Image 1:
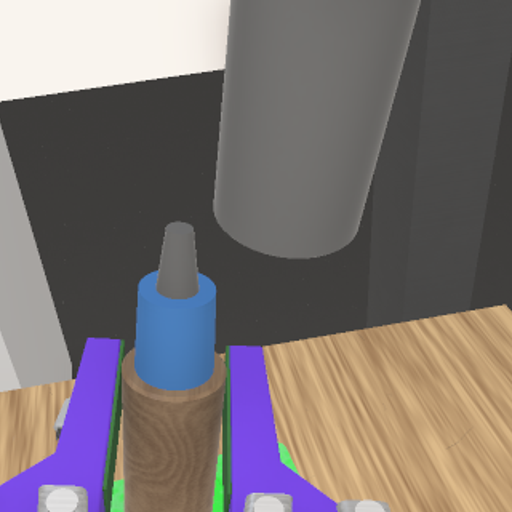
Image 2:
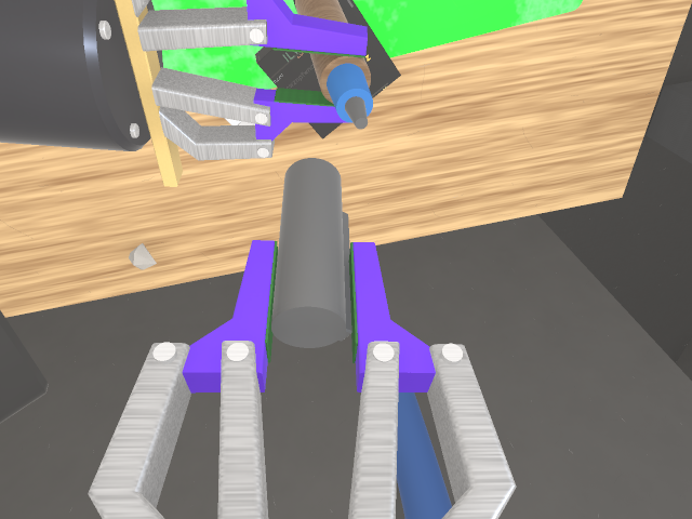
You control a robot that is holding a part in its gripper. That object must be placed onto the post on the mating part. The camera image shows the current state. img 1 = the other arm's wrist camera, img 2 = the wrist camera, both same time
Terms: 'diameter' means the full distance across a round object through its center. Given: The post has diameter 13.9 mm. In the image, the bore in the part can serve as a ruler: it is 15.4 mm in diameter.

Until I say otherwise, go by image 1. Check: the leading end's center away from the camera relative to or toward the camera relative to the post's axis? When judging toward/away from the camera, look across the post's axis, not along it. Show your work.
Image 1: leading end at (286, 214), post at (179, 228)
Image 2: leading end at (312, 180), post at (361, 123)
Let g be the gap along the axis, d the offset away from image 1's camera, and s the offset to the right in image 1
s ≈ 14.2 mm
In image 1 it looks 2.4 mm out along the axis: 0.9 g + 0.44 d - 0.03 s = 2.4
In image 2 it looks -20.7 mm across the axis (right is positive): 0.88 d - 0.47 s = -20.7
Solving: g = 10.9 mm, d = -15.9 mm
So: toward
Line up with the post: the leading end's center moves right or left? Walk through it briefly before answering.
Leading end at (286, 214), post at (179, 228)
Gap along the axis ≈ 10.9 mm
Pushed straight on, it lands at (274, 290)
Its miss has a component of 99.8 px right
Scale that way ≈ 7.04 px/mm
Offset = 99.8 / 7.04 = 14.2 mm
So: left
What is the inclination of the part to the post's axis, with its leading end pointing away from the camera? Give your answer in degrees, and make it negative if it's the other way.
+9
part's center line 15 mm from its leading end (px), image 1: (307, 94)
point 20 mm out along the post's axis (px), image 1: (185, 88)
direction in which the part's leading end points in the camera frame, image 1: [-0.09, 0.65, 0.75]
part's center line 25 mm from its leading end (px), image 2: (311, 236)
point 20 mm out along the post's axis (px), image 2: (375, 161)
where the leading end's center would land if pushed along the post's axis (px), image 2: (308, 160)
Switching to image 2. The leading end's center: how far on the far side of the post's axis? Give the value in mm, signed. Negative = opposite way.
+7.3
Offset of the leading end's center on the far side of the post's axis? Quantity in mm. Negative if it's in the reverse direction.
+7.3
